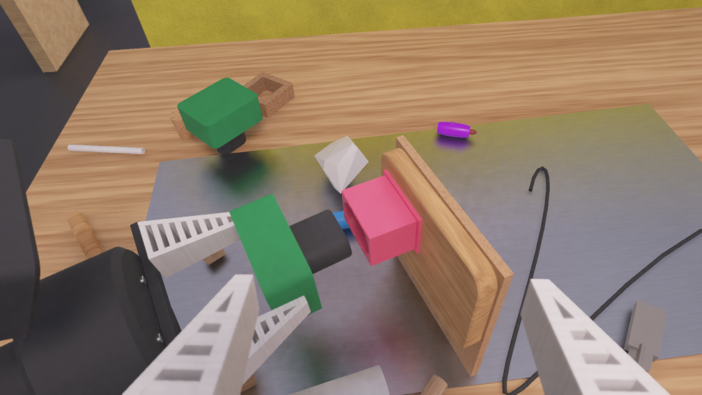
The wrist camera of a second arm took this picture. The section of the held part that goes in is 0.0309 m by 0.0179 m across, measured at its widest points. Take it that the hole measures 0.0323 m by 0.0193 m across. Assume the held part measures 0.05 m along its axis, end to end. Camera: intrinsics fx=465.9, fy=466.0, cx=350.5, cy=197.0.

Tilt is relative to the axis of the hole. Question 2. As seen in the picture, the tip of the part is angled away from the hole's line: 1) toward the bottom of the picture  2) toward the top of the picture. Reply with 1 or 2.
2

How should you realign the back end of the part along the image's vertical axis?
Tilt it up

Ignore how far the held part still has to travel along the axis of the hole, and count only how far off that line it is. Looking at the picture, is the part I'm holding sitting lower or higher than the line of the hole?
higher
